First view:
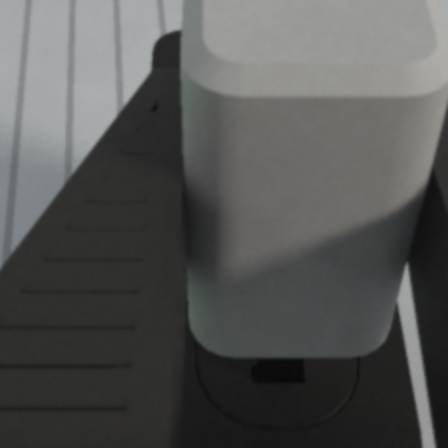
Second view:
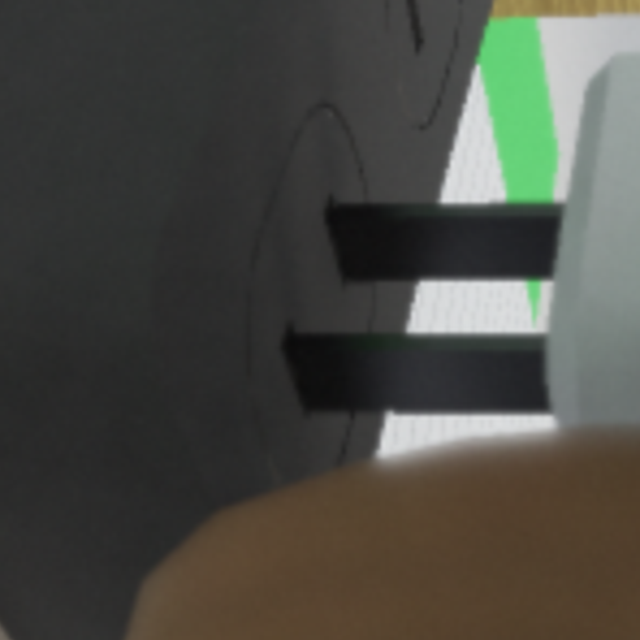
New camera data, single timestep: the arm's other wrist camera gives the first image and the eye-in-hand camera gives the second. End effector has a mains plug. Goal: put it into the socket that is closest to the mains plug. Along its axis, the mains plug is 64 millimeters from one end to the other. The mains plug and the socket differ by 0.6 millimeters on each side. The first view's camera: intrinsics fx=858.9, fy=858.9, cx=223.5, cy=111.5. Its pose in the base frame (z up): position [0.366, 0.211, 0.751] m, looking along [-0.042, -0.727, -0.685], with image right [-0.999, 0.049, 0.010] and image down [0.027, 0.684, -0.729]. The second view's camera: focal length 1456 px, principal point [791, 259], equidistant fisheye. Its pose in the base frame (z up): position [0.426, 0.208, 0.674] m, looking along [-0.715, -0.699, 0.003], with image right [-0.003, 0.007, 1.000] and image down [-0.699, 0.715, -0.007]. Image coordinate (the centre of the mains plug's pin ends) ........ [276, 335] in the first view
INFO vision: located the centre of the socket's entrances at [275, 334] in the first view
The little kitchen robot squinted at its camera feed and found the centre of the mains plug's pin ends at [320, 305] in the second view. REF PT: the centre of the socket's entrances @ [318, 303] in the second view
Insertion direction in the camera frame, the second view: [-1.00, 0.01, 0.00]
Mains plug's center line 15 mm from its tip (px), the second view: [530, 305]
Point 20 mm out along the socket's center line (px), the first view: [283, 250]
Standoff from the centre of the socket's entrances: 0.2 mm
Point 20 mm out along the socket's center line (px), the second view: [600, 302]
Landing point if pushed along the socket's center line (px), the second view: [318, 305]
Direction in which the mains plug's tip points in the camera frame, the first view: [-0.01, 0.73, 0.68]
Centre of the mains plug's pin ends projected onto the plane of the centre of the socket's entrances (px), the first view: [276, 335]
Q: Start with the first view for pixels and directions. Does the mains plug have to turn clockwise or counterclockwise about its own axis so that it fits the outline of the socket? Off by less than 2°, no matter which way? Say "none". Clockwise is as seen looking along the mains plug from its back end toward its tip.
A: none
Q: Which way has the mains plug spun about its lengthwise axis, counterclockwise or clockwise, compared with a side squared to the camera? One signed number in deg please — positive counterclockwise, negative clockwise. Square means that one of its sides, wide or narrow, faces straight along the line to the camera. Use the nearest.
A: 8
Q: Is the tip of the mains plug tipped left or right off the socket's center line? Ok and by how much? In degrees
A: 0°
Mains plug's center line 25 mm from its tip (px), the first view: [286, 226]
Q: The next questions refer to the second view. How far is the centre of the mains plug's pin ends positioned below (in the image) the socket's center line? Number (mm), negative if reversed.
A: 0.2
